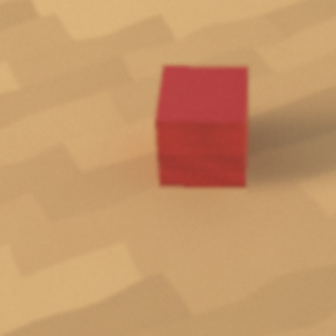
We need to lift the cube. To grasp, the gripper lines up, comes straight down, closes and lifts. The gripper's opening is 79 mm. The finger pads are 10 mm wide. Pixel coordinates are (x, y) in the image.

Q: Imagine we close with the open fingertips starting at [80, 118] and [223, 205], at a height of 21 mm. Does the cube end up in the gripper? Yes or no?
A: No
